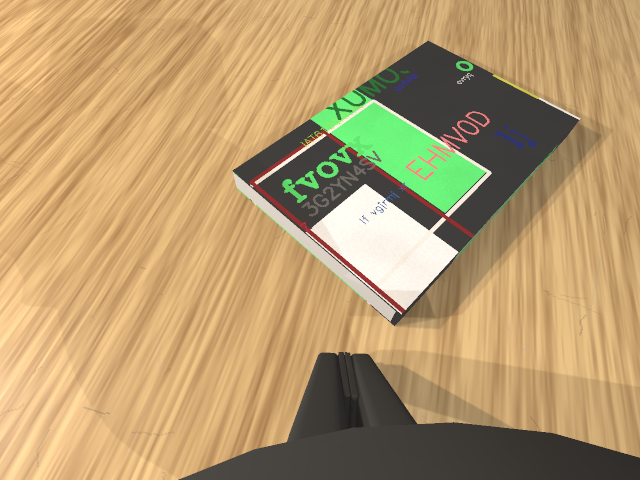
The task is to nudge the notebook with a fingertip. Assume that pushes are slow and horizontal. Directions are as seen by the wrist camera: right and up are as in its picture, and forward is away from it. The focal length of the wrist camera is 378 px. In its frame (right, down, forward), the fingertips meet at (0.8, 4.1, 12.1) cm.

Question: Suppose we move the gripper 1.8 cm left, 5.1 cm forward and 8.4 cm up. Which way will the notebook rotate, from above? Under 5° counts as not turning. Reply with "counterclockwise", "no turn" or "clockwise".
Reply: clockwise

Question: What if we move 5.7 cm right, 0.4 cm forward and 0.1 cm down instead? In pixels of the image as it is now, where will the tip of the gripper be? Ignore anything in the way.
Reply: (515, 367)

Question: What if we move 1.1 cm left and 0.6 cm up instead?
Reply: (310, 347)

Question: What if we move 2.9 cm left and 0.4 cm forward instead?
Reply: (255, 363)
